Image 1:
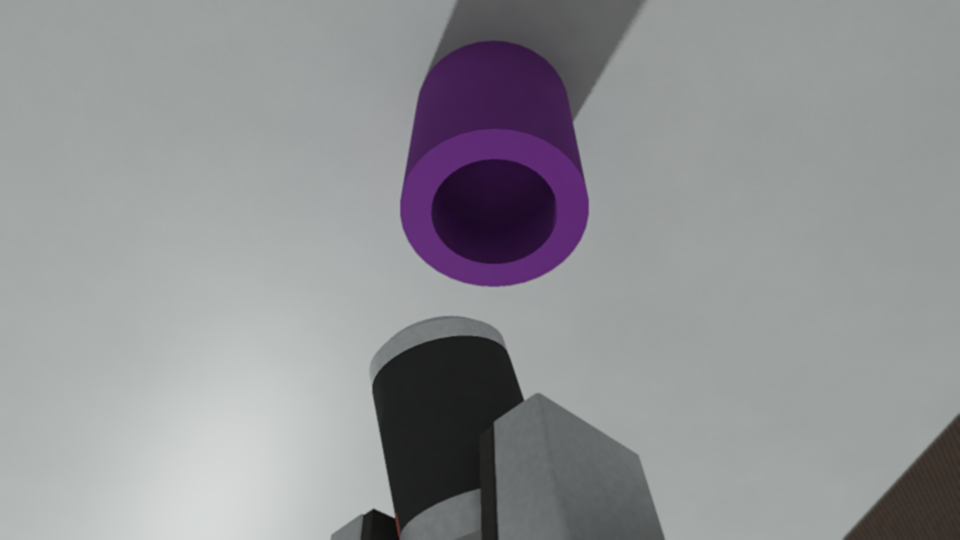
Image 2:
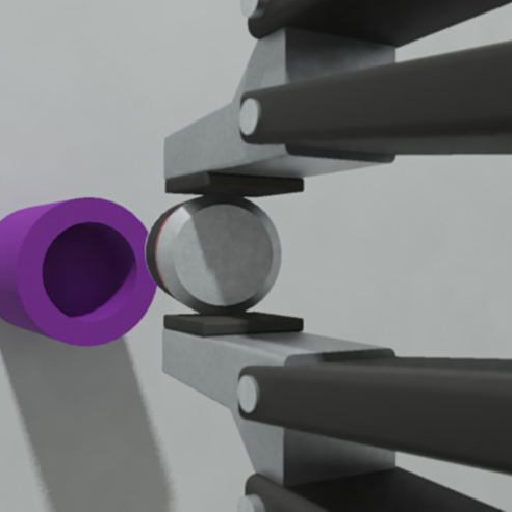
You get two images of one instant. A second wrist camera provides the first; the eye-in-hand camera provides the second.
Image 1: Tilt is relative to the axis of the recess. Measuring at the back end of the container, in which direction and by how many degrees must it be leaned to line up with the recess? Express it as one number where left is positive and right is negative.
+15°
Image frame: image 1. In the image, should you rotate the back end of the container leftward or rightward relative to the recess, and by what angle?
Leftward, 15°
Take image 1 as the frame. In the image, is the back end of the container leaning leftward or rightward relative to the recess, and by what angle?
Rightward, 15°
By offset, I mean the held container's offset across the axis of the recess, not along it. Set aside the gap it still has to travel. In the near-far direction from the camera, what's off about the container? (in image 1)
It's too near the camera.
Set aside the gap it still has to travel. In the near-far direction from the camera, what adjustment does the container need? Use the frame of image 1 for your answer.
Move it farther from the camera.
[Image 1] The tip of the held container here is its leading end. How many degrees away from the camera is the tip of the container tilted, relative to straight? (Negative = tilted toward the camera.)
-12°
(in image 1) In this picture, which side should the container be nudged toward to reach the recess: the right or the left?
It should be nudged toward the right.
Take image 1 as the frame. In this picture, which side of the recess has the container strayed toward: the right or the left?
It has strayed toward the left.
